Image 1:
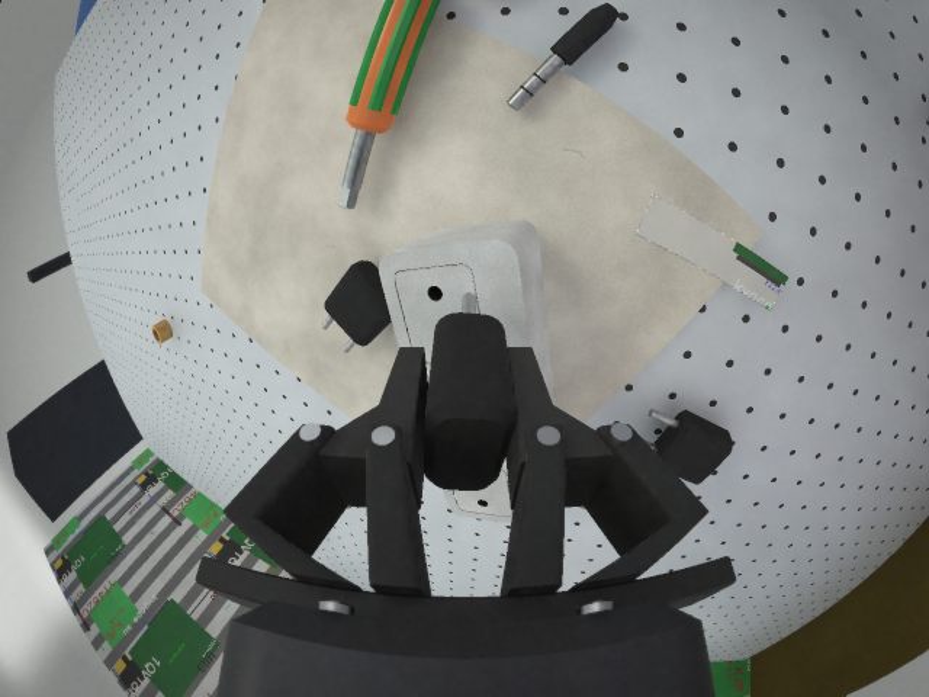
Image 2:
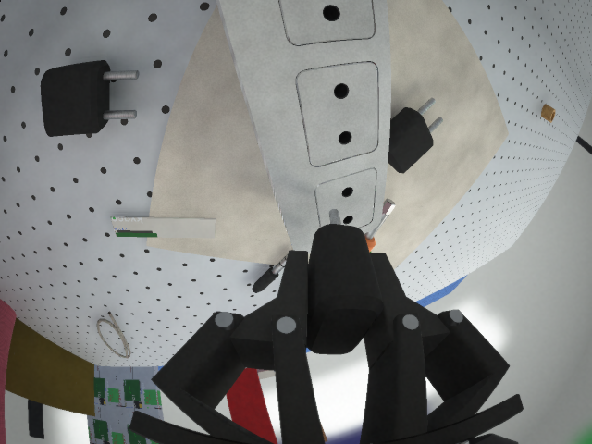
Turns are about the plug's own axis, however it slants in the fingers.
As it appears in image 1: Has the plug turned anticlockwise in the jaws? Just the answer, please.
No

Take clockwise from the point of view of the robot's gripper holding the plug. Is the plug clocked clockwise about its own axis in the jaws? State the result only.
Yes

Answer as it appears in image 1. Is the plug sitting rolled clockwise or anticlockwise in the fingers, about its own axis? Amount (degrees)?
6° clockwise
